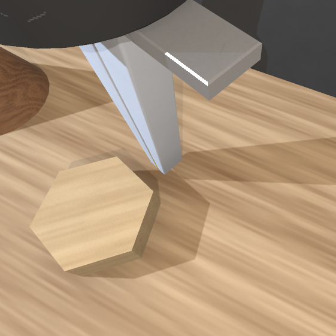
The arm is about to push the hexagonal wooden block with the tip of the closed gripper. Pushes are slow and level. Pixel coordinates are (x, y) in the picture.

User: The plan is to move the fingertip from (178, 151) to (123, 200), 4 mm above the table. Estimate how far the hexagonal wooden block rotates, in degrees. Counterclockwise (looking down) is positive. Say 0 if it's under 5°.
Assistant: 0
